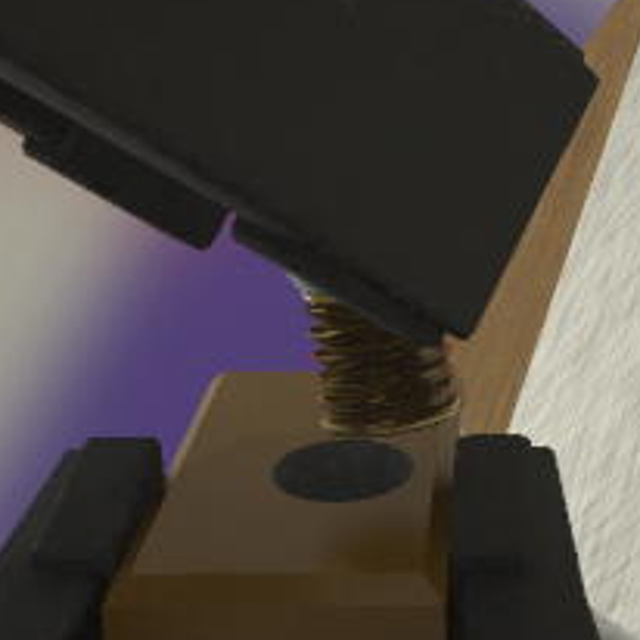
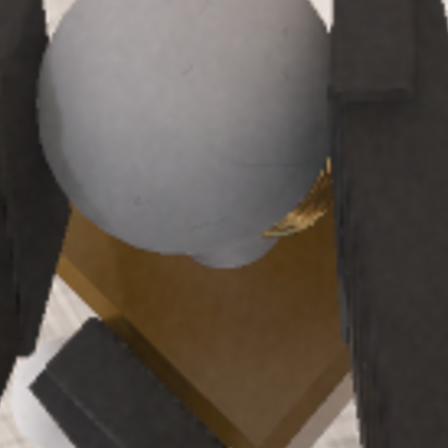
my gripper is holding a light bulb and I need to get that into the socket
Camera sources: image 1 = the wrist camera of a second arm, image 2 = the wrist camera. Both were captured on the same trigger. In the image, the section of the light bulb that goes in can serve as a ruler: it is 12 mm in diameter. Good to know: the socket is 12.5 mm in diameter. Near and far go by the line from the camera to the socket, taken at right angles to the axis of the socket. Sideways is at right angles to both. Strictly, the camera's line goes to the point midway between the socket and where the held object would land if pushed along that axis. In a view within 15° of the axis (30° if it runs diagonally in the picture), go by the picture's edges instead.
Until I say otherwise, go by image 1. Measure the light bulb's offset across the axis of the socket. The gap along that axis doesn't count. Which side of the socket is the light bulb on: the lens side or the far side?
the lens side
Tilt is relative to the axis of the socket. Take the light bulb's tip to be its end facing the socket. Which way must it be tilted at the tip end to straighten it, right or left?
left
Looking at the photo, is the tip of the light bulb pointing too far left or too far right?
It's pointing too far right.
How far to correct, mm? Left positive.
4 mm
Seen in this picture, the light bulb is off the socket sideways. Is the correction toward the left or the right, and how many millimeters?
Toward the left, 4 mm
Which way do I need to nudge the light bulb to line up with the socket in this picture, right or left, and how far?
Left, 4 mm
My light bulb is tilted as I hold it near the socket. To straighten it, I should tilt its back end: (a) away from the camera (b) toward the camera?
b
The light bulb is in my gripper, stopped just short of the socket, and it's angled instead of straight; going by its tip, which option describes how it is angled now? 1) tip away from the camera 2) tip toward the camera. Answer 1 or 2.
2
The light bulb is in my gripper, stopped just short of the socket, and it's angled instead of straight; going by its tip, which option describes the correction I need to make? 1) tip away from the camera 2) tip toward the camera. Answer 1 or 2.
1
